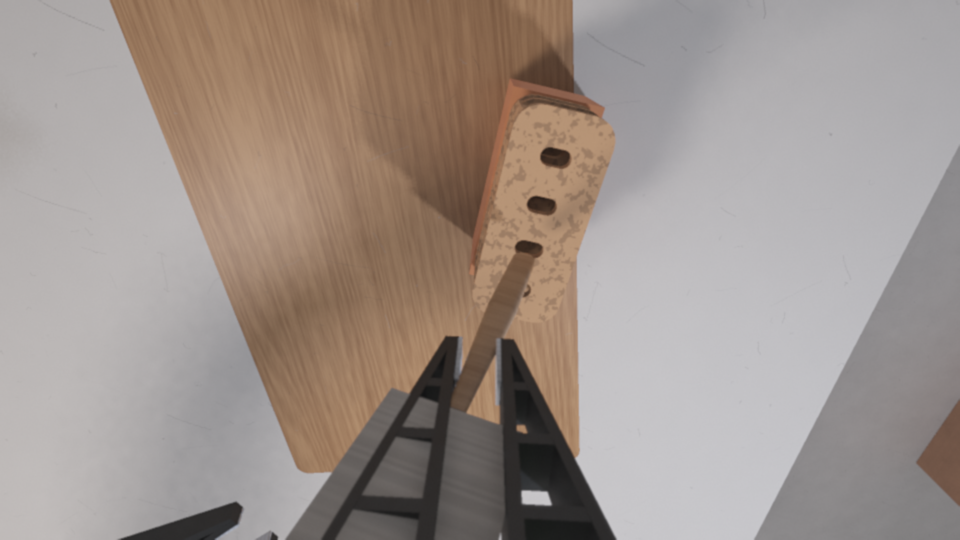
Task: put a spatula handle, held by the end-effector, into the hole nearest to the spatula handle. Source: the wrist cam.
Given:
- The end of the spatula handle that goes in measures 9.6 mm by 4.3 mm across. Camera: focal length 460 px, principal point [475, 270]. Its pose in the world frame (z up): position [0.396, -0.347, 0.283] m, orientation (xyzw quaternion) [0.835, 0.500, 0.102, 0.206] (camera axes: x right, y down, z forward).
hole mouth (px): [529, 249]
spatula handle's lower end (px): [525, 256]
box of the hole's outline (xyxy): [514, 239, 543, 258]
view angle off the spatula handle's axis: 21°
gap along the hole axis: 14.7 mm
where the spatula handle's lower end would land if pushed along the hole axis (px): [523, 242]
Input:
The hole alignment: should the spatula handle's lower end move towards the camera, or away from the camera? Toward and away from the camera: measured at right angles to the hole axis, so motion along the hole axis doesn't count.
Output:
away
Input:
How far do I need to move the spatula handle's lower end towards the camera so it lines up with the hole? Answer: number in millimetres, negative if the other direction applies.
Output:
-3.5
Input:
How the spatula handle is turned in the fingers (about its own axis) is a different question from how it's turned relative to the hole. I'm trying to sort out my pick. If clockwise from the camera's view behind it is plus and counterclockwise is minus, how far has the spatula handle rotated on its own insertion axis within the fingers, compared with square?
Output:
10°
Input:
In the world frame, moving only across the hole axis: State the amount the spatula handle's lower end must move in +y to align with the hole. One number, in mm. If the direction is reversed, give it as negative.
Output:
+0.8
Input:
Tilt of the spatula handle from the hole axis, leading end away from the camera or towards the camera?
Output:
away
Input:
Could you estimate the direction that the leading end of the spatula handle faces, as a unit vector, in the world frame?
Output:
[0.18, 0.14, -0.97]
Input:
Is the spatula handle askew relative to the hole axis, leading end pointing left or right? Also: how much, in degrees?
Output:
right, 11°
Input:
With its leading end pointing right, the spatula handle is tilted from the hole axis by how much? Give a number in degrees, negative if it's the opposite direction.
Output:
+11
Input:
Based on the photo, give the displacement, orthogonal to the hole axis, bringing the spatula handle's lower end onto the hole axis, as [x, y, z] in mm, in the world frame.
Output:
[4.0, 0.8, 0.0]
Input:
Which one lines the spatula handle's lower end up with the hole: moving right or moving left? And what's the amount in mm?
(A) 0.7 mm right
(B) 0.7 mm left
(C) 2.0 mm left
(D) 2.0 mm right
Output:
D
